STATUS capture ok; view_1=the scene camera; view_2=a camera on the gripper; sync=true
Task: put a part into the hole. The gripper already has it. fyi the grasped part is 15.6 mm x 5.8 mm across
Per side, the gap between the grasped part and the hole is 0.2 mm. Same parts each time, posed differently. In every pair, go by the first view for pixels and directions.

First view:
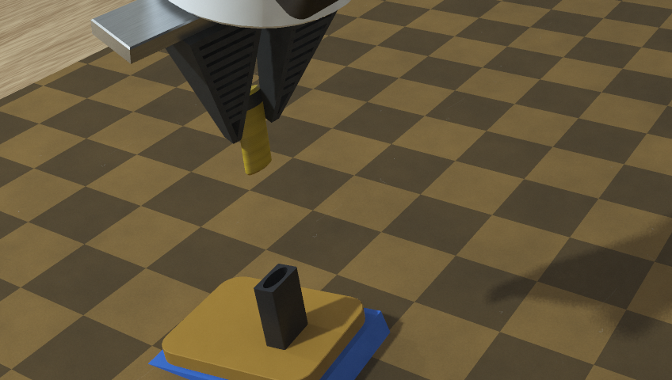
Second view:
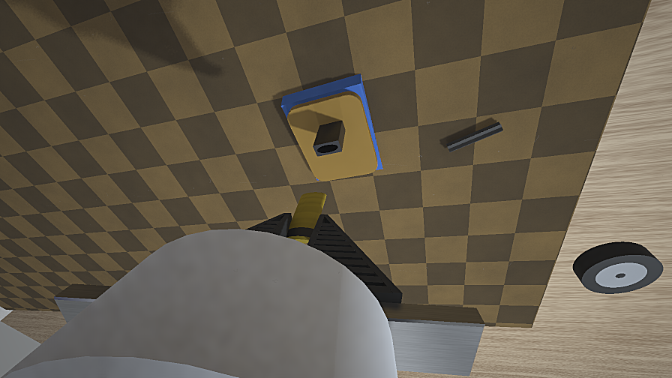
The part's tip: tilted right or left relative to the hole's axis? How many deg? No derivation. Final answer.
3° left

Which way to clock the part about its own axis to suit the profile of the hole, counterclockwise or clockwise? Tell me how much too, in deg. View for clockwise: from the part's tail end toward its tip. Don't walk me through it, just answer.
1° counterclockwise

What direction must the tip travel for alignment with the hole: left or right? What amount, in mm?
2.6 mm left

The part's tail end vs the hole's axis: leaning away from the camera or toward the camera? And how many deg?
3° away

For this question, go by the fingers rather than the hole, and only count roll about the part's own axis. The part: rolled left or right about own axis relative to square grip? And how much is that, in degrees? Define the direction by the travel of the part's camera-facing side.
16° right
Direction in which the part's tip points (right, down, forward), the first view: [0.11, 0.91, 0.40]

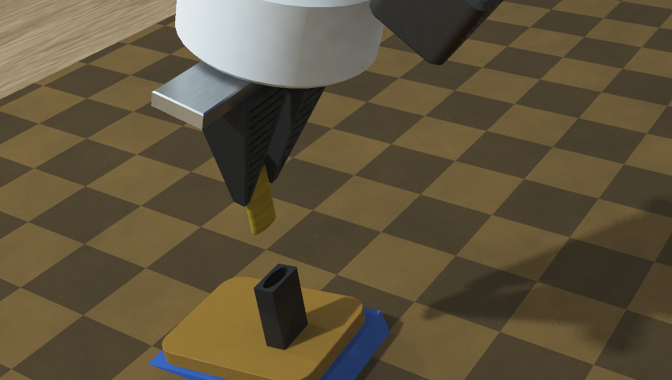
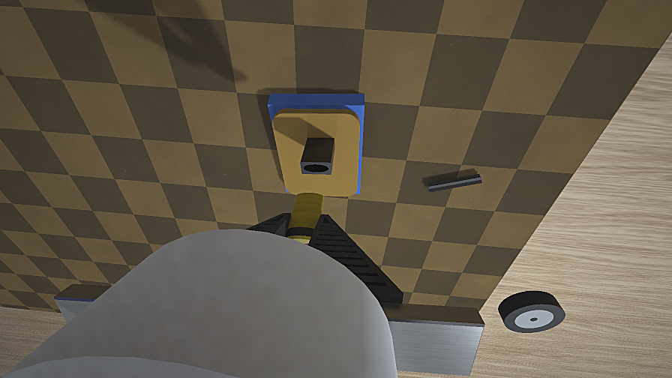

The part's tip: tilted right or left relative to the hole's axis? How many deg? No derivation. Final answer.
0°

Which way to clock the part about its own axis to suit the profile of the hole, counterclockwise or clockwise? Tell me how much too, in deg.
0°

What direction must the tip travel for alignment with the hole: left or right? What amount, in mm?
0.0 mm

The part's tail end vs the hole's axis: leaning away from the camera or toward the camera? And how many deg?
0°

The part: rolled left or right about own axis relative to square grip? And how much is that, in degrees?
0°
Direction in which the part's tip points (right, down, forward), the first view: [0.15, 0.88, 0.46]

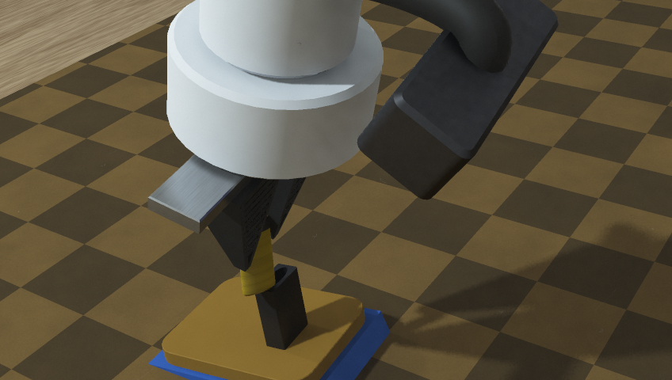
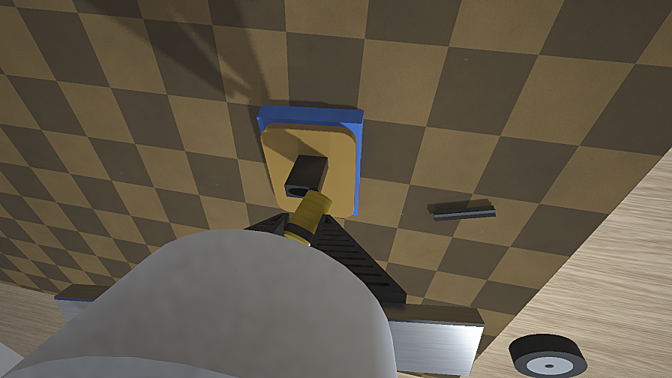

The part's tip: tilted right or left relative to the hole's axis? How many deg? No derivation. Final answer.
6° left

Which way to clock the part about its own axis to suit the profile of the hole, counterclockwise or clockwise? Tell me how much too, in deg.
20° counterclockwise

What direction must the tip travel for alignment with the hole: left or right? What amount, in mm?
7.4 mm right

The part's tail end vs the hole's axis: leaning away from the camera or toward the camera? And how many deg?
8° away

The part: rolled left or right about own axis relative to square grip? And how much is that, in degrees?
20° left
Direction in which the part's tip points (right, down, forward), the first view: [0.07, 0.95, 0.31]

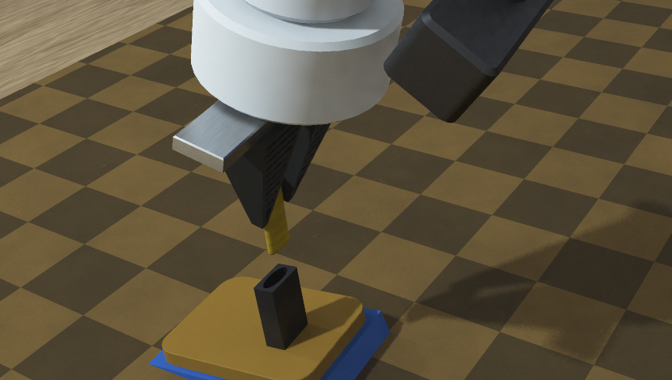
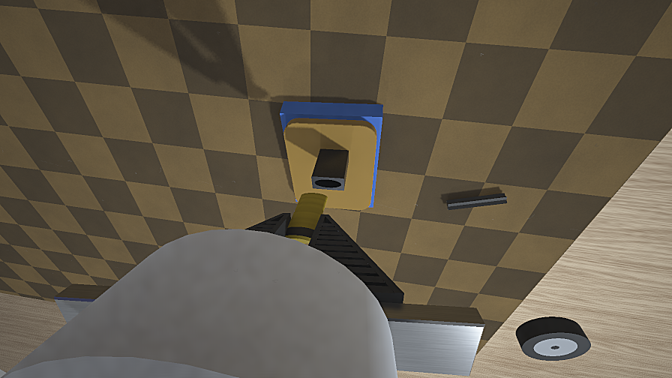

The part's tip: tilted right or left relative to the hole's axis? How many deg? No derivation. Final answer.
2° left

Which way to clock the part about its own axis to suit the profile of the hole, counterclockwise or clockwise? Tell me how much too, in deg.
5° clockwise

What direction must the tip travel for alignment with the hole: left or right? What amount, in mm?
4.1 mm left

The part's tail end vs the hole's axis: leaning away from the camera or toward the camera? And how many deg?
3° away

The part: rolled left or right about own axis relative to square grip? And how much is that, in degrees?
5° right
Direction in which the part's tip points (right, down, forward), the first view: [0.12, 0.91, 0.41]
